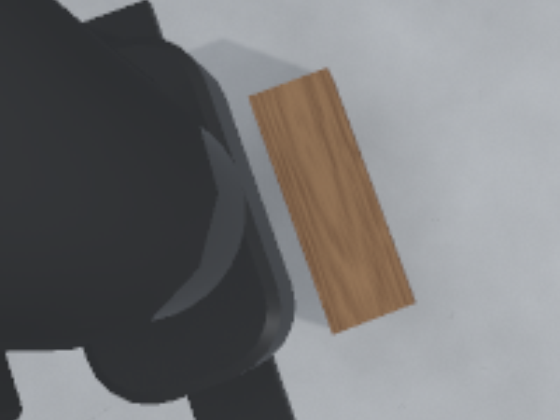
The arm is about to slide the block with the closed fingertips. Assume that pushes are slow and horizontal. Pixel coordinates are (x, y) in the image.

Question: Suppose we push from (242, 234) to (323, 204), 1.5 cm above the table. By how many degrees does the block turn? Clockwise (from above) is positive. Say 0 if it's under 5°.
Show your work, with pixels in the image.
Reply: In the image, it goes mostly right.
The center of mass is at (333, 200).
The push's line passes through the center of mass.
Pushing right, through the center of mass, slides it with almost no turn.
Answer: 0
